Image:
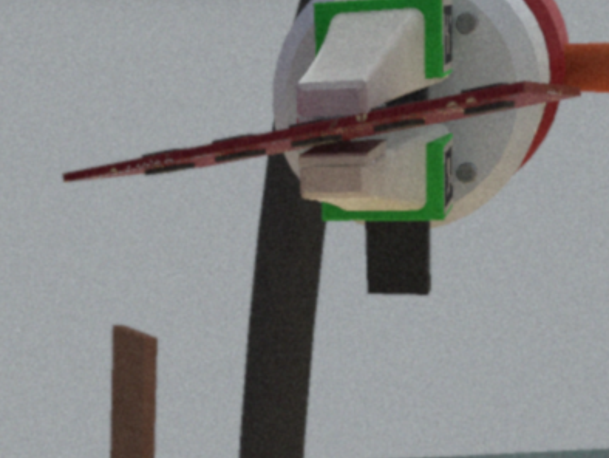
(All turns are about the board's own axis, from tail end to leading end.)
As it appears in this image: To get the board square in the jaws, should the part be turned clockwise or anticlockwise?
clockwise
